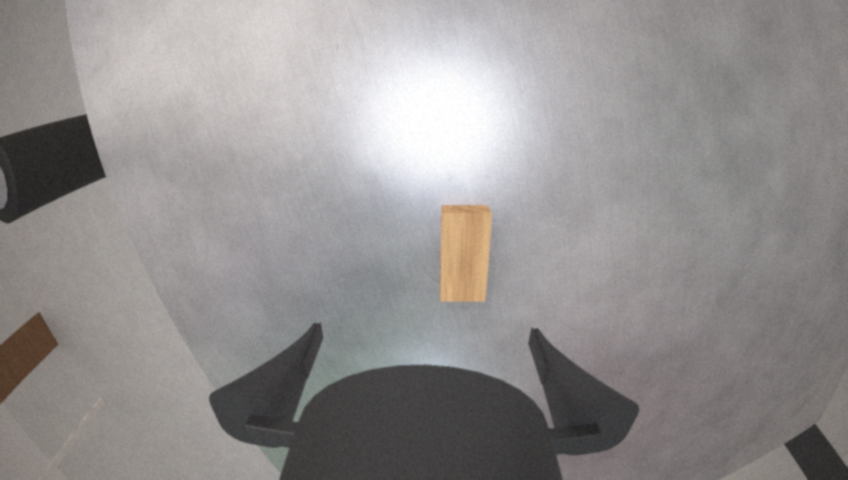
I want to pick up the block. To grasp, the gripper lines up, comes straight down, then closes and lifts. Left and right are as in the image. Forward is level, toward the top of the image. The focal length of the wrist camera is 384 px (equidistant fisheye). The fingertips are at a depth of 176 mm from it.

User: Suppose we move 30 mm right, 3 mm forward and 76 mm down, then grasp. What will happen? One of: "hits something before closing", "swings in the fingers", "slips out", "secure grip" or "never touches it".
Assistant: secure grip

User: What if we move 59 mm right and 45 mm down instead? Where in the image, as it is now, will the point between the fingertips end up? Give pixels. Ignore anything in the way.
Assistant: [527, 286]

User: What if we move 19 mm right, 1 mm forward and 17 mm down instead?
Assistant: [463, 313]

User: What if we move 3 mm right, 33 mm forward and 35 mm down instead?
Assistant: [433, 239]

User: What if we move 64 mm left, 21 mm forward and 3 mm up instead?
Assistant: [284, 296]
